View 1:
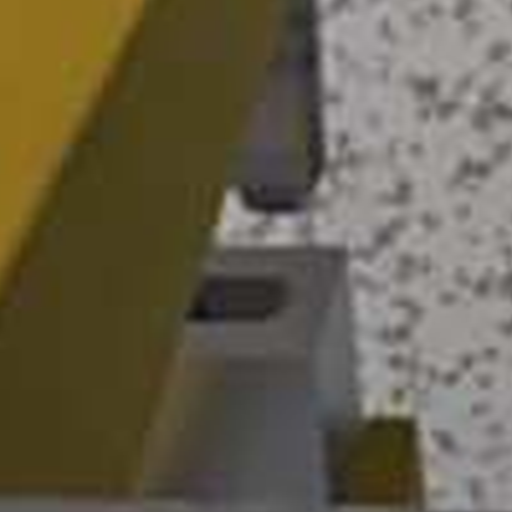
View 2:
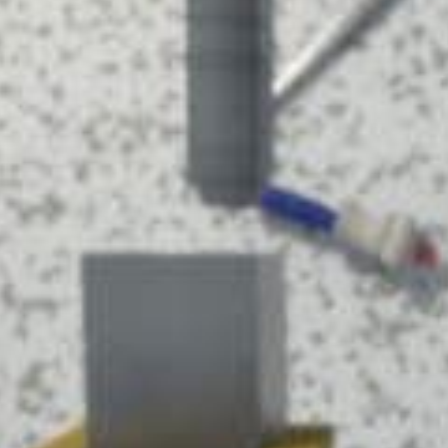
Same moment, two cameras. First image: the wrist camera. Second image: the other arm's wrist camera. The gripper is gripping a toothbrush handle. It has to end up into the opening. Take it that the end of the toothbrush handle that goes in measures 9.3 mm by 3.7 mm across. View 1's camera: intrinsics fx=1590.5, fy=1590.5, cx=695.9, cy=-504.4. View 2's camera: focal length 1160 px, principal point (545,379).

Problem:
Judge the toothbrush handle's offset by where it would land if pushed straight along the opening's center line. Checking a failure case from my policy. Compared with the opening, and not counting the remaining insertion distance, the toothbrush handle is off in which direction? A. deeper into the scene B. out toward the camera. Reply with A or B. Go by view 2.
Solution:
A

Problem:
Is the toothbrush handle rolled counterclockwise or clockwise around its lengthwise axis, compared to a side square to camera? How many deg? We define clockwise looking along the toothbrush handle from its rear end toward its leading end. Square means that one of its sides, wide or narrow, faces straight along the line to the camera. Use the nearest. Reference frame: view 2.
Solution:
16° clockwise

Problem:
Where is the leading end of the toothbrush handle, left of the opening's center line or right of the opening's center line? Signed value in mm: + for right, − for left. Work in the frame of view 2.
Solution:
4

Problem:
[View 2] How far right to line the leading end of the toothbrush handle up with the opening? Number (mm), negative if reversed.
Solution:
-4

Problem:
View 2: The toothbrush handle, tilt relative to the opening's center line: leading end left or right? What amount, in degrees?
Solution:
1° left
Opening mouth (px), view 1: (228,298)
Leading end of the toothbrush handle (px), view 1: (276,205)
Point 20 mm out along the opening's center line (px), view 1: (206,95)
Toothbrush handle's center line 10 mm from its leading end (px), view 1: (269,104)
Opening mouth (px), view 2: (187,252)
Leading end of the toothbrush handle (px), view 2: (230,207)
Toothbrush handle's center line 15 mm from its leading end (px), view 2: (230,66)
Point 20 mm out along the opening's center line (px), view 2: (183,54)
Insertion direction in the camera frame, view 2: [-0.01, 0.99, 0.12]
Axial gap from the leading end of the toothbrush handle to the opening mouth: 5 mm
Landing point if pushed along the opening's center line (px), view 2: (231,252)
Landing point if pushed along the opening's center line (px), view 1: (281,250)
